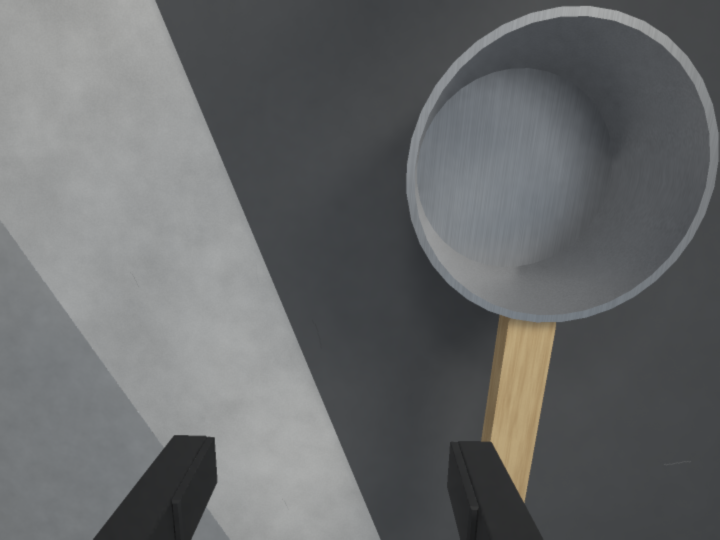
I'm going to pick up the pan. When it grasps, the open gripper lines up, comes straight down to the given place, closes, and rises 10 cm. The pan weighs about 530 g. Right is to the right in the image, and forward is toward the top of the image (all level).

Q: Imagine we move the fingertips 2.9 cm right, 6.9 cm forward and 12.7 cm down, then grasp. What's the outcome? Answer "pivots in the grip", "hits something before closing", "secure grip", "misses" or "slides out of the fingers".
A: secure grip

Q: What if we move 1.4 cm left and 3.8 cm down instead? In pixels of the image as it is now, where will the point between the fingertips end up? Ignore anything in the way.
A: (300, 388)

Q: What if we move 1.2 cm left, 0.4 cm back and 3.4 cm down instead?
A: (304, 403)
